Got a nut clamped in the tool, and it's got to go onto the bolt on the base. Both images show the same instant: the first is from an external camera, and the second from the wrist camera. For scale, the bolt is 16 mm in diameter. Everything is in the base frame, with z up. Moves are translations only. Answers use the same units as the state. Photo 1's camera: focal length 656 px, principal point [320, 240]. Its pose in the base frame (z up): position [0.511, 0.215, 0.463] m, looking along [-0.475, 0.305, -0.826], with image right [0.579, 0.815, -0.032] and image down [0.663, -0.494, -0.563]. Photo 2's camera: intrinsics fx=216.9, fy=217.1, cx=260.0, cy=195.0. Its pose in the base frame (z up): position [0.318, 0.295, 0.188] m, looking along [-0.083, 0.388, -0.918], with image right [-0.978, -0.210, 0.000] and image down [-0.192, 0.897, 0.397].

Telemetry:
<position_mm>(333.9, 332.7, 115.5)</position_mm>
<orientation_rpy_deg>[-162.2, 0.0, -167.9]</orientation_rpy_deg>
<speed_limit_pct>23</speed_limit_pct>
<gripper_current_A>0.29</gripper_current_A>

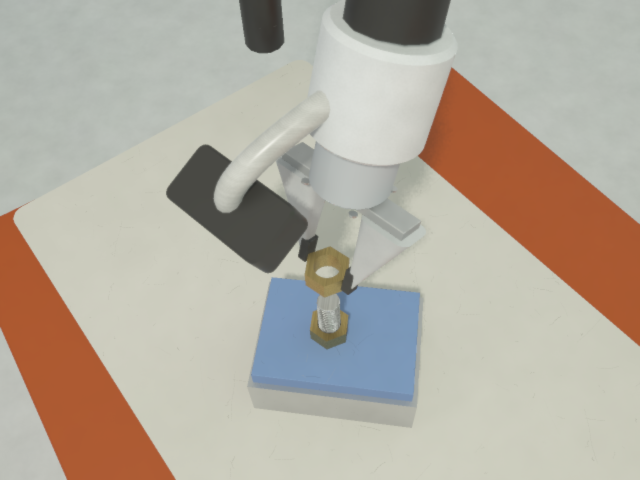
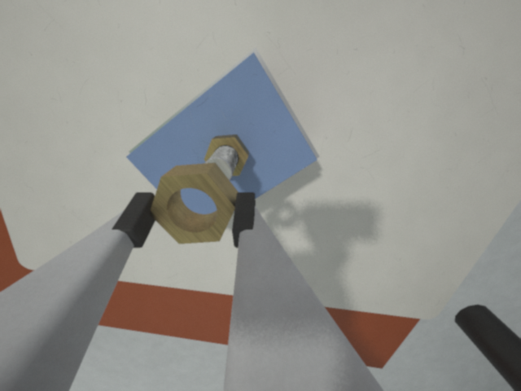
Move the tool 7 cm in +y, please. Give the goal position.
(333.9, 402.7, 115.5)
